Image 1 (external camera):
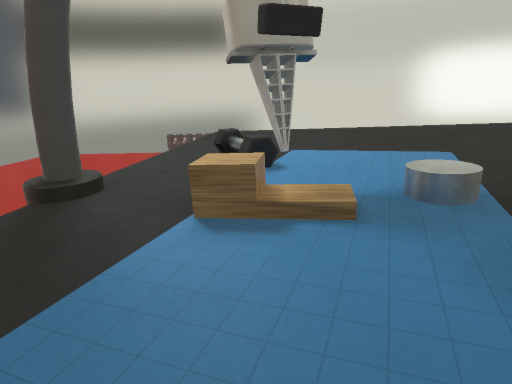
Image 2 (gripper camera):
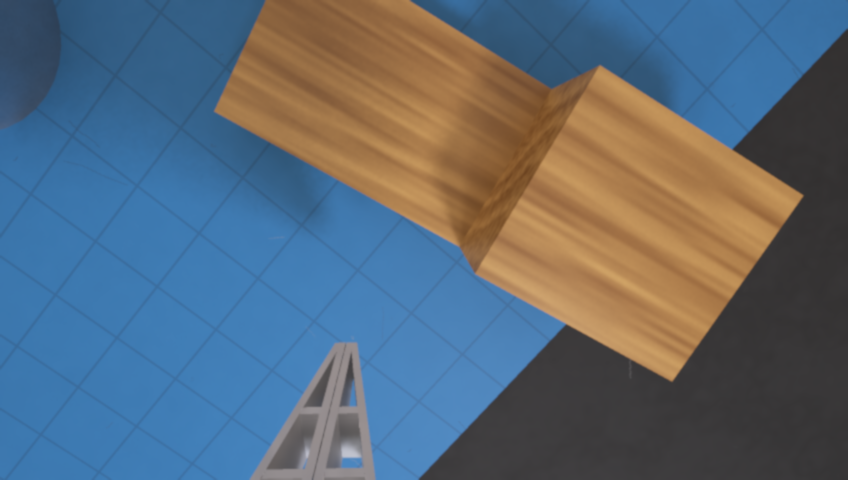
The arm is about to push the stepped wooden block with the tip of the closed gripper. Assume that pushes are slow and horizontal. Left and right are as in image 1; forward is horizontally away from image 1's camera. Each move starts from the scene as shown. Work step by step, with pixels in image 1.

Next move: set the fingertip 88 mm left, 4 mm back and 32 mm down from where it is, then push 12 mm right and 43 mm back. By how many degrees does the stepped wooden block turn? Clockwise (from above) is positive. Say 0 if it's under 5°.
Center of mass: (254, 188)
Path: (209, 183) to (215, 193)
Looking along the push, its line passes 35 mm right of the center of mass.
Pushing on the right turns it counterclockwise.
Answer: -13

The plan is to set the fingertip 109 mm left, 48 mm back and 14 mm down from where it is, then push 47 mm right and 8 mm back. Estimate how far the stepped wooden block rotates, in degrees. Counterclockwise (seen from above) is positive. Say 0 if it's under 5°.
Center of mass: (254, 188)
Path: (180, 178) to (226, 178)
The line of the push goes through the center of mass.
That leaves almost no lever to turn it.
Answer: 0

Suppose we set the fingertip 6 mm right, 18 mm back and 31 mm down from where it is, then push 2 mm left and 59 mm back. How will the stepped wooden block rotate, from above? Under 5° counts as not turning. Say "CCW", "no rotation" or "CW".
Center of mass: (254, 188)
Path: (292, 181) to (297, 197)
Looking along the push, its line passes 40 mm left of the center of mass.
Pushing on the left turns it clockwise.
Answer: CW

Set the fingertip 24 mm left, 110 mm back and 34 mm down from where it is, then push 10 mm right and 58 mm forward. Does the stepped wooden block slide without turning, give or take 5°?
Center of mass: (254, 188)
Path: (268, 214) to (276, 193)
Looking along the push, its line passes 20 mm right of the center of mass.
Pushing on the right turns it counterclockwise.
Answer: No

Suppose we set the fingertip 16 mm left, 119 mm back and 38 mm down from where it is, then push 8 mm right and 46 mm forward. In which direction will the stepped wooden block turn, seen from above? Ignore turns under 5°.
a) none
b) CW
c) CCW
Center of mass: (254, 188)
Path: (278, 222) to (283, 204)
Looking along the push, its line passes 29 mm right of the center of mass.
Pushing on the right turns it counterclockwise.
Answer: c

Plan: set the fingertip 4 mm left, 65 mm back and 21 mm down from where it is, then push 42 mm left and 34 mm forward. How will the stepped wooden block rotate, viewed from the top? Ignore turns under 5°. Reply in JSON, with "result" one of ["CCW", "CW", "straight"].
Center of mass: (254, 188)
Path: (286, 184) to (243, 177)
Looking along the push, its line passes 16 mm right of the center of mass.
Pushing on the right turns it counterclockwise.
Answer: {"result": "CCW"}

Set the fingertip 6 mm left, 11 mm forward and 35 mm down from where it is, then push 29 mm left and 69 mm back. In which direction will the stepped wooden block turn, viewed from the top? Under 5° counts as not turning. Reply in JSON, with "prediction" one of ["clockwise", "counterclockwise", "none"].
Center of mass: (254, 188)
Path: (280, 179) to (255, 197)
The line of the push goes through the center of mass.
That leaves almost no lever to turn it.
Answer: {"prediction": "none"}

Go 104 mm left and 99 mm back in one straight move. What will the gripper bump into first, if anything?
Path of the gripper's tip: (284, 151) to (172, 177)
Height above the table: 45 mm to 45 mm
After 40 mm, a finger hits the stepped wooden block at (257, 157).
Answer: The stepped wooden block
